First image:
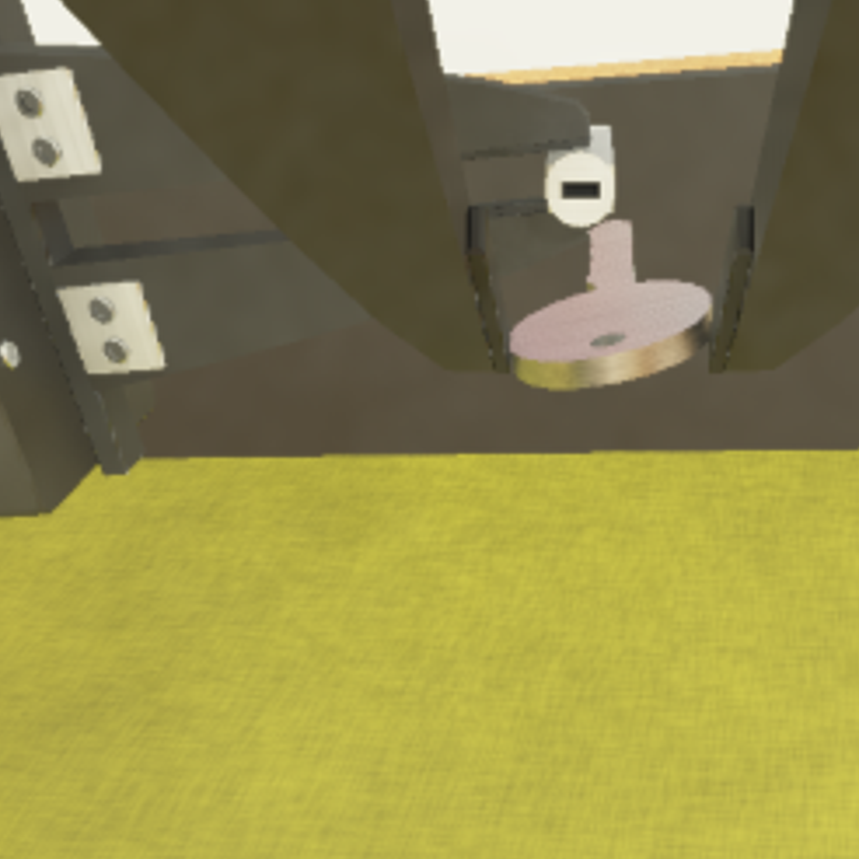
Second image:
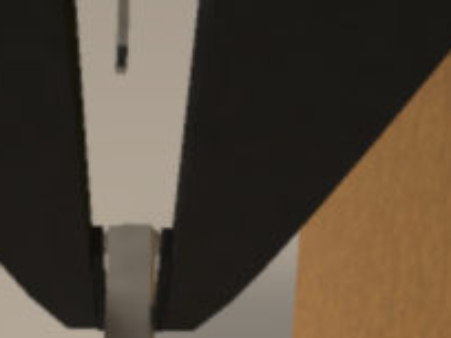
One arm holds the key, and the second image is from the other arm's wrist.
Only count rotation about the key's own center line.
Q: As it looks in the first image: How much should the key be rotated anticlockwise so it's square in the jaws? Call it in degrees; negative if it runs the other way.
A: -11
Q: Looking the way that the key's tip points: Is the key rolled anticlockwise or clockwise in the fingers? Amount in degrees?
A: anticlockwise, 11 degrees
